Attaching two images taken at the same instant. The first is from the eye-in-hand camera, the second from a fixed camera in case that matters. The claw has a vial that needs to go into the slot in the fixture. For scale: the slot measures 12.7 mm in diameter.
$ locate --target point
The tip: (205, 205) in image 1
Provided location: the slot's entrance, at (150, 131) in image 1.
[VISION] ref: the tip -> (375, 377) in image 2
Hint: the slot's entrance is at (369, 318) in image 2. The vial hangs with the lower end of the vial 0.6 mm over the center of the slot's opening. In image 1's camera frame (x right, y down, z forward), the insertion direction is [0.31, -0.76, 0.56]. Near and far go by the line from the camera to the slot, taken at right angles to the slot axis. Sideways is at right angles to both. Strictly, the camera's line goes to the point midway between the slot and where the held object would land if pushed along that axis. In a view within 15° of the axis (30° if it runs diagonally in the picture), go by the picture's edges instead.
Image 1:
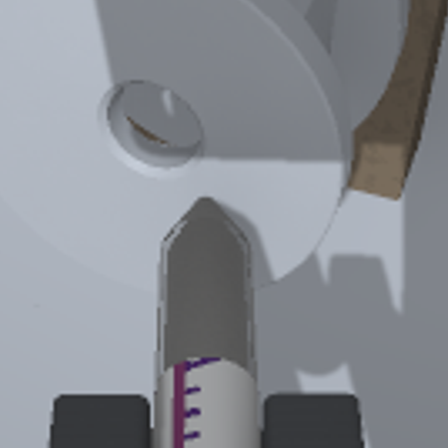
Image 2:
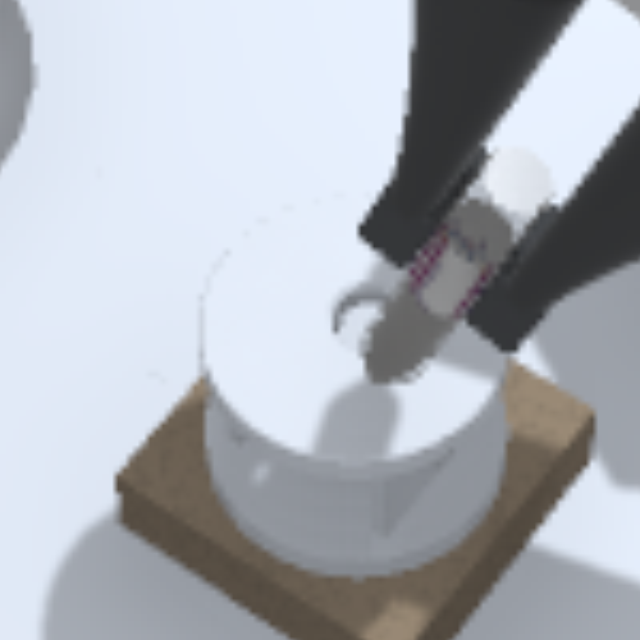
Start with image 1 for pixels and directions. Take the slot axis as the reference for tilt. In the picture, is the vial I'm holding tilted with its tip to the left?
Yes
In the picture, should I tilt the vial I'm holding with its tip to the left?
No
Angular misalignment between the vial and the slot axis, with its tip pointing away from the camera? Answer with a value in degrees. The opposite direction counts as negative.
12
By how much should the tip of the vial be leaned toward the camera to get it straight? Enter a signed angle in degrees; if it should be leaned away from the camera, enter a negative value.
12°
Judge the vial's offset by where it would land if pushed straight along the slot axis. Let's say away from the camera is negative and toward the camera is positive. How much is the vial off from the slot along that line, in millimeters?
-5.8 mm
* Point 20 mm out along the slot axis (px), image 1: (92, 233)
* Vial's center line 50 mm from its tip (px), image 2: (473, 242)
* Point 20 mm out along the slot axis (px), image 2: (368, 250)
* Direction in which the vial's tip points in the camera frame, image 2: [-0.27, 0.60, 0.76]
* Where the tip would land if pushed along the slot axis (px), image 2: (375, 379)
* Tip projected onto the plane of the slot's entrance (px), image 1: (207, 202)
